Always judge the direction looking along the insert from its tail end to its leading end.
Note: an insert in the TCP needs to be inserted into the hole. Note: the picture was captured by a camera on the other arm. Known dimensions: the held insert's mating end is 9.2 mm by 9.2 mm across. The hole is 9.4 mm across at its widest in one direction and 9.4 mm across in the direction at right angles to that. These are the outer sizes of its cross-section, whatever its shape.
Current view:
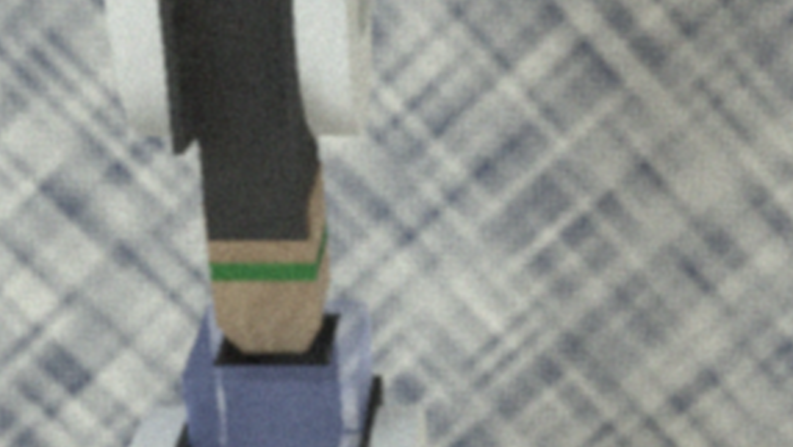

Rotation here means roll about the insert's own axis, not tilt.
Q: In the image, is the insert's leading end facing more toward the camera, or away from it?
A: Away
